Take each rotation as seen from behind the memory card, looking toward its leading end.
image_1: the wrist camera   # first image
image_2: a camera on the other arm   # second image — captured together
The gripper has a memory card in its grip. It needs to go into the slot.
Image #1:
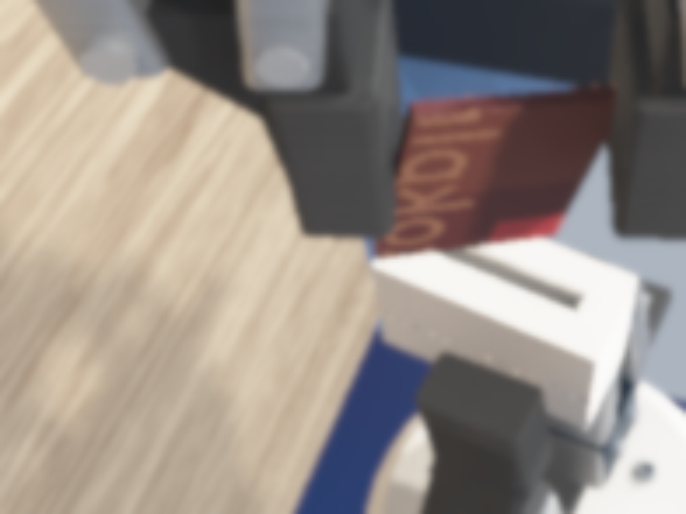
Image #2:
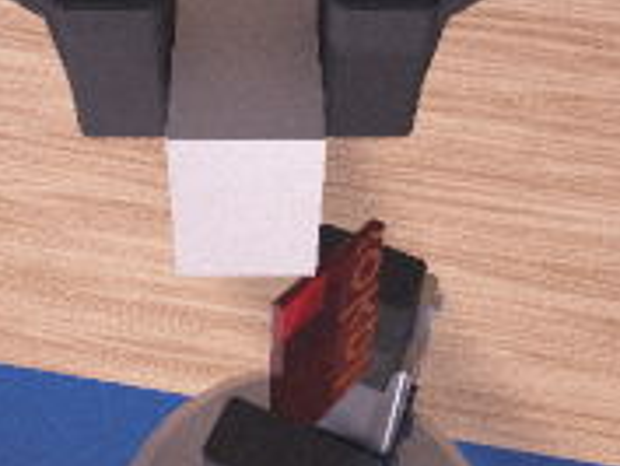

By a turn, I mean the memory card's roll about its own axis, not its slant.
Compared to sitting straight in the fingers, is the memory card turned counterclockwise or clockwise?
Counterclockwise

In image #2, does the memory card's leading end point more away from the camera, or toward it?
Toward

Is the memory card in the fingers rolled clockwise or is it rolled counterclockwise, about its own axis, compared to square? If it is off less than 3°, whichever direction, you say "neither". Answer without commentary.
Counterclockwise
